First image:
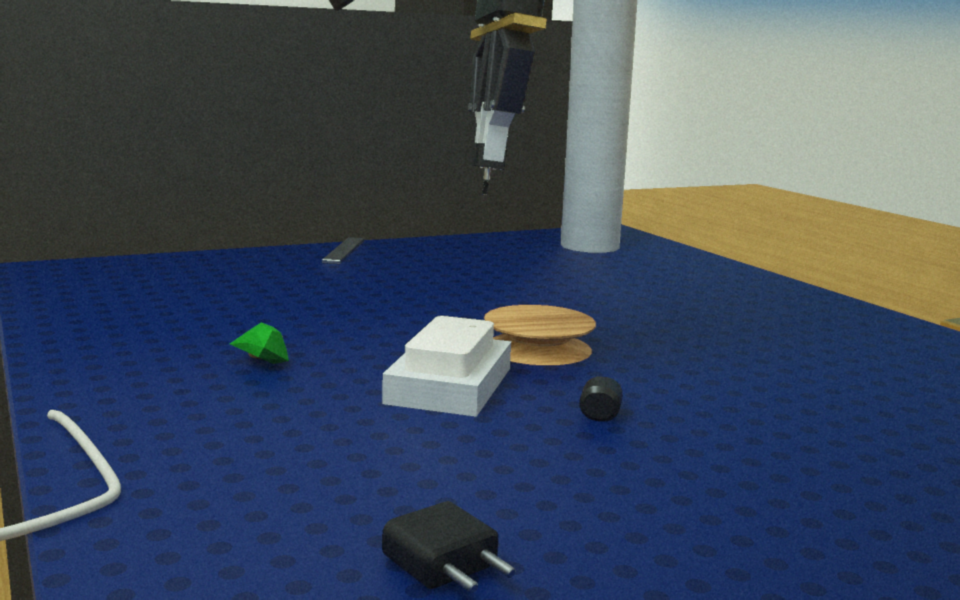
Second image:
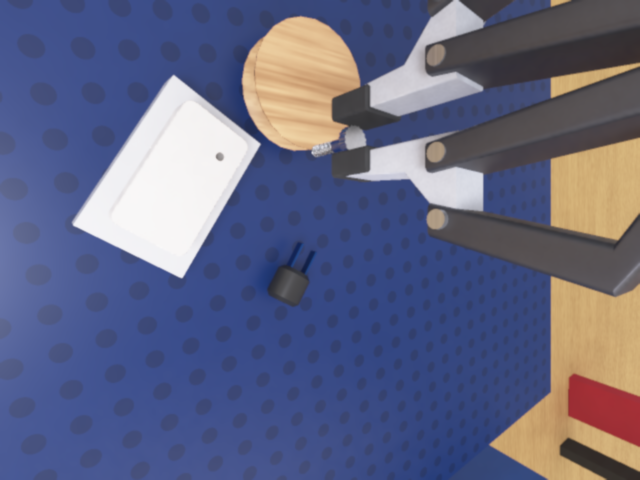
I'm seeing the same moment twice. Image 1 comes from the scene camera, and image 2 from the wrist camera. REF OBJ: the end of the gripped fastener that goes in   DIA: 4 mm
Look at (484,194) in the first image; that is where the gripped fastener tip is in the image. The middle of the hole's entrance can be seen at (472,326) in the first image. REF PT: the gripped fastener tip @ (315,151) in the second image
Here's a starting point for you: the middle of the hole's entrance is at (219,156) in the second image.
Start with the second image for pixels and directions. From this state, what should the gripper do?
Swing the gripped fastener's rear end 4 degrees down in the image and 9 degrees toward the camera, pivoting on its tip. Move the gripped fastener 4.7 mm up in the image and 1.7 mm toward the camera. Then slide it straight in.
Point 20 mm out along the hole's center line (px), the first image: (474,296)
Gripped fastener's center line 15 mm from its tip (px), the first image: (487,170)
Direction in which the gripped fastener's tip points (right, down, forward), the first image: [-0.13, 0.98, 0.13]
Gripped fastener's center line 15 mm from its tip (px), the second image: (347,143)
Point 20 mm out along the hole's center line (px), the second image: (234,153)
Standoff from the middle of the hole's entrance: 86.0 mm
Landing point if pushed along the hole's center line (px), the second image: (225,165)
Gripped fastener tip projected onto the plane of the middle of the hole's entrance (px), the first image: (478,328)
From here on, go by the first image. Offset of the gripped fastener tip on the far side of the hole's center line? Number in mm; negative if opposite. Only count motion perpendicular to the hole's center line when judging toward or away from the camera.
-3.2
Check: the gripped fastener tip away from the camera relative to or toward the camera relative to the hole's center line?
Toward
